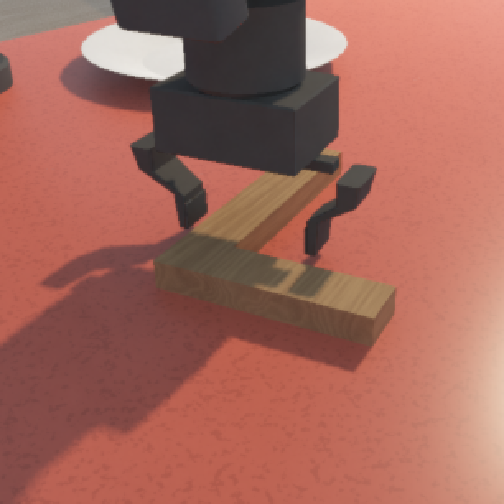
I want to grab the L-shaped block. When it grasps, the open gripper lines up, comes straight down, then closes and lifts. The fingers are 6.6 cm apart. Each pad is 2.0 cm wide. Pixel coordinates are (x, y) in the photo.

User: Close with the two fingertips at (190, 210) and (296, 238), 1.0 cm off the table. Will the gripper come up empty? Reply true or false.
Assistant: false
